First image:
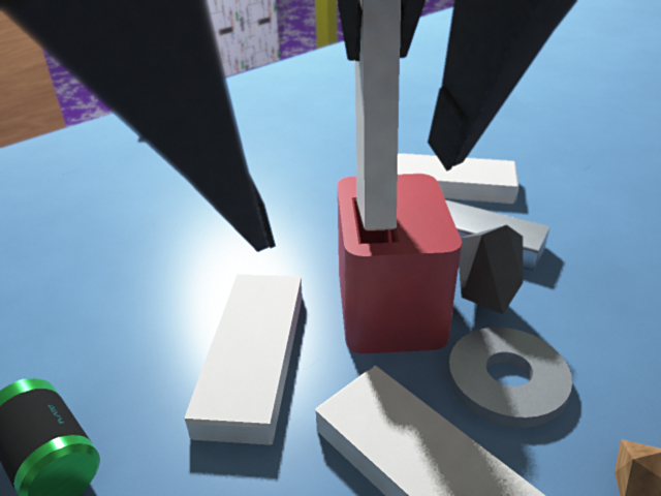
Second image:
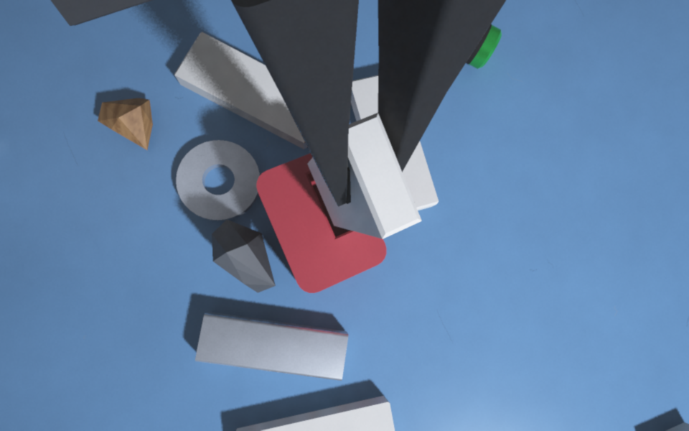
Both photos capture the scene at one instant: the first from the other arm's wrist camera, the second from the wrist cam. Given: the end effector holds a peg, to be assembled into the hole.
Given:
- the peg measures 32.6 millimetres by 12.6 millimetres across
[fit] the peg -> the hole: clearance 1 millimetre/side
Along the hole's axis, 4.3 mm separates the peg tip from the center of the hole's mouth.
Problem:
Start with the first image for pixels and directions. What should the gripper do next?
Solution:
Tilt the peg's top 10° closer to the camera, pivoting on its tip. Move the peg 4.2 mm farther from the camera. Then guide it straight in.
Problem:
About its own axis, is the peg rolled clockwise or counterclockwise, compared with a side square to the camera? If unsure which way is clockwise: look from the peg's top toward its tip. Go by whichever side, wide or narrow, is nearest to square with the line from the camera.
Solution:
Counterclockwise
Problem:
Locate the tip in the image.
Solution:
(375, 215)
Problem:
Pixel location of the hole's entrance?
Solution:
(374, 218)
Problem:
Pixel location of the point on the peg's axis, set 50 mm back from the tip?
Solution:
(375, 94)
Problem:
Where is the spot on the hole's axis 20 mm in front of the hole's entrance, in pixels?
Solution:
(375, 177)
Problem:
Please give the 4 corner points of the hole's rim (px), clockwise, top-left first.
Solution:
(353, 198), (386, 197), (396, 240), (360, 242)
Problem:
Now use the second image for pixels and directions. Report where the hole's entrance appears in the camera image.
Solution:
(334, 199)
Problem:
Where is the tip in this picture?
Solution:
(332, 190)
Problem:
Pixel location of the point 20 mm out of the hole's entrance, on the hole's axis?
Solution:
(338, 191)
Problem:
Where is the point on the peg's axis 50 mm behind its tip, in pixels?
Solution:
(352, 184)
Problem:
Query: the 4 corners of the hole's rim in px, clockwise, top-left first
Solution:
(307, 173), (334, 163), (362, 225), (335, 237)
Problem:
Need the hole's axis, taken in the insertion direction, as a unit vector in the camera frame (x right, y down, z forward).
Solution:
[-0.11, 0.13, 0.99]
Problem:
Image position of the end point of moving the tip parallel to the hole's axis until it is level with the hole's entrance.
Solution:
(331, 191)
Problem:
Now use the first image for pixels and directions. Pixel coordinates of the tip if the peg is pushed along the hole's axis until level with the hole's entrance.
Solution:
(375, 224)
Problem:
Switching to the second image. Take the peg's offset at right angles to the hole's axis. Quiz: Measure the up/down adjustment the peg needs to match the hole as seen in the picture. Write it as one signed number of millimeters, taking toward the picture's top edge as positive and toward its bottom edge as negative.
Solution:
-3.9 mm
